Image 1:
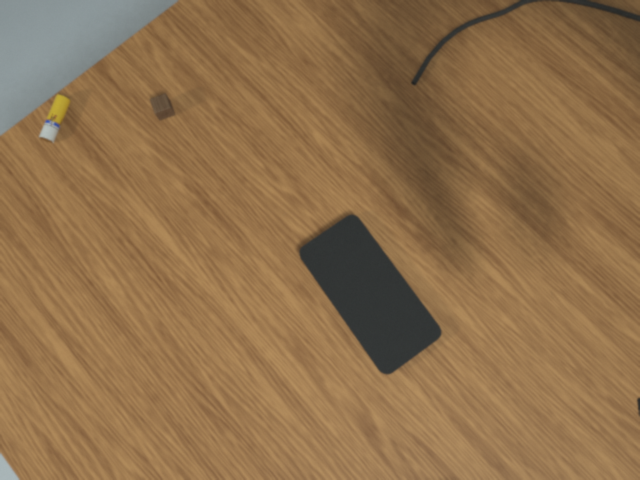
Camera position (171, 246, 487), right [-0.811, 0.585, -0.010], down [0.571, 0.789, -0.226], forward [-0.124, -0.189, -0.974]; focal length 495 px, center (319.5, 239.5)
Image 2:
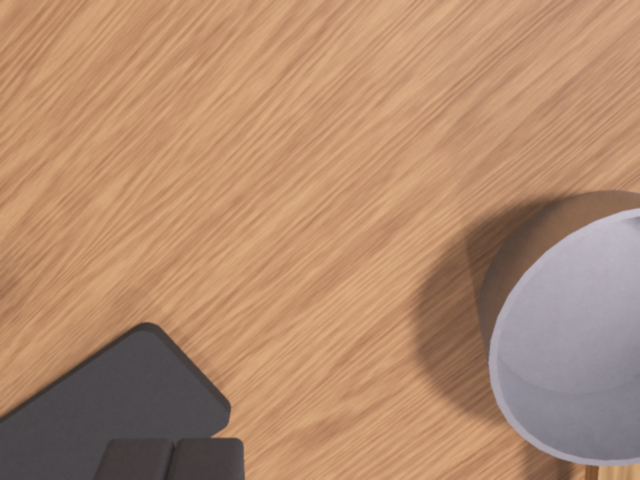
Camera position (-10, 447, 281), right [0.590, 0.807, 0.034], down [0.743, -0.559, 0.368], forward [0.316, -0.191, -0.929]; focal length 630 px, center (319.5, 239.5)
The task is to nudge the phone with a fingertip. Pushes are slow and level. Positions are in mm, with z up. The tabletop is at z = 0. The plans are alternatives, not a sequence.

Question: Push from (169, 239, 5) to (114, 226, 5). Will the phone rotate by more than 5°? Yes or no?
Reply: No

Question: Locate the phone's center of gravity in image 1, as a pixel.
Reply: (368, 292)

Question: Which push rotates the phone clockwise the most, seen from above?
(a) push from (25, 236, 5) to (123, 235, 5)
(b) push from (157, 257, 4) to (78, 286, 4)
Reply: (a)

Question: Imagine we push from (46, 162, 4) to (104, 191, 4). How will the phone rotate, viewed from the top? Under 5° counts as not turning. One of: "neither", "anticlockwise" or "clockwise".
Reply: anticlockwise

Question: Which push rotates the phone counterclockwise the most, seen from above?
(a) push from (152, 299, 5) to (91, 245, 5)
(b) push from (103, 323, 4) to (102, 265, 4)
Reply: (a)

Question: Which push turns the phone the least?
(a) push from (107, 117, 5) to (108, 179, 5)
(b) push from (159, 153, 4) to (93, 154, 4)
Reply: (a)
